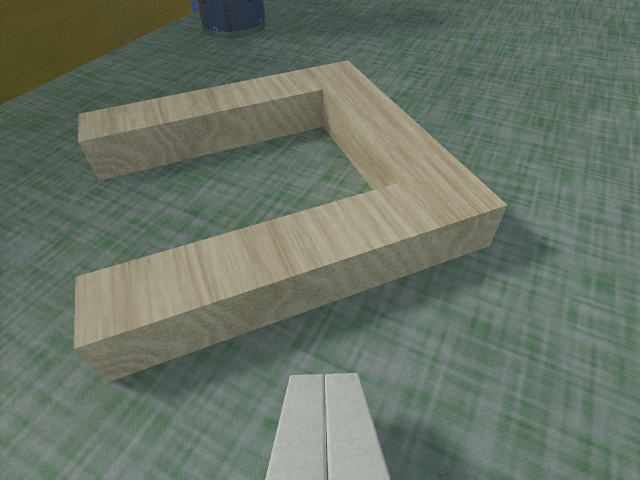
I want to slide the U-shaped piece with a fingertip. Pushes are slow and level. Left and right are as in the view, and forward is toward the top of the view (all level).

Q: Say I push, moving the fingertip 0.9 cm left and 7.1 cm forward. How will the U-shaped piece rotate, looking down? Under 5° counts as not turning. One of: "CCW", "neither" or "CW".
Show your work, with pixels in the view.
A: The push goes from (325, 407) to (301, 221).
In the view, it goes mostly up.
The center of mass is at (291, 165).
The push's line passes through the center of mass.
Pushing up, through the center of mass, slides it with almost no turn.
Answer: neither
